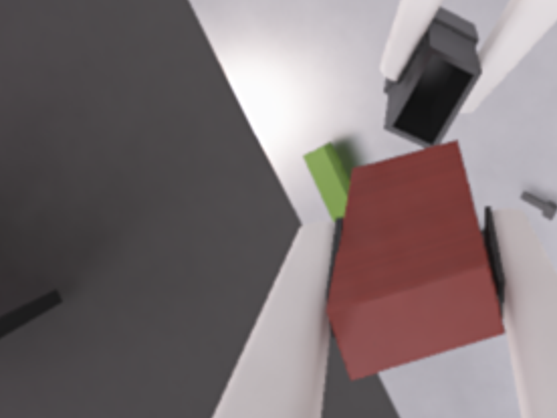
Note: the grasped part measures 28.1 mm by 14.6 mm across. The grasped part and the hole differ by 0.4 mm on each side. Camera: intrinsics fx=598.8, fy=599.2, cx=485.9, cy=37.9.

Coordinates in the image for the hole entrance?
[432, 101]

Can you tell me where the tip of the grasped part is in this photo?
[412, 177]

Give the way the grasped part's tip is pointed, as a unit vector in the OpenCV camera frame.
[-0.14, -0.22, 0.97]

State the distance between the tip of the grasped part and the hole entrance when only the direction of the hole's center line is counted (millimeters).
42 mm

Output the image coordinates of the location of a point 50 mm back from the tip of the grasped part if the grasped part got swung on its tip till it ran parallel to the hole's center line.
[409, 320]

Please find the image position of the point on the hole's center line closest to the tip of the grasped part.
[435, 166]

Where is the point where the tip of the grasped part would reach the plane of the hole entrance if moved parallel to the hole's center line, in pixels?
[414, 110]

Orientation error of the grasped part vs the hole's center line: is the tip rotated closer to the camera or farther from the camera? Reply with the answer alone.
Farther

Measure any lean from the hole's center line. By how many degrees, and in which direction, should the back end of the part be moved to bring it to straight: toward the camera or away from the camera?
5°, away from the camera

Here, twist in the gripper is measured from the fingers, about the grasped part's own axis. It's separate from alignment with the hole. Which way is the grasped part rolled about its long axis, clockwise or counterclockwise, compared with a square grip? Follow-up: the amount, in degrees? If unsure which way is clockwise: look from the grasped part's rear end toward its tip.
Counterclockwise, 13°

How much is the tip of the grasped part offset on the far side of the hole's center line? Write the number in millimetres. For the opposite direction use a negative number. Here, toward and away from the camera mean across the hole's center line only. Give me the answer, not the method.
+3

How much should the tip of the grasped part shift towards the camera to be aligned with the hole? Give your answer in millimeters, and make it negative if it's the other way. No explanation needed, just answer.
+3

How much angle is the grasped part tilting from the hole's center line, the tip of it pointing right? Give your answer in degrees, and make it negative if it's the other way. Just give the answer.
-2

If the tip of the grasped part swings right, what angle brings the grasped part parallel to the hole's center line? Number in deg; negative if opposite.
+2

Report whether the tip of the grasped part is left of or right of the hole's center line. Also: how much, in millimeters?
Left, 6 mm

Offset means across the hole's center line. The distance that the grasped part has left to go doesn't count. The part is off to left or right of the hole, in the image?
Left

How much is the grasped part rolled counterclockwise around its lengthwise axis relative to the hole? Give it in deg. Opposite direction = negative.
-48

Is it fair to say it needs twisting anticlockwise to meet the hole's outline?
Yes
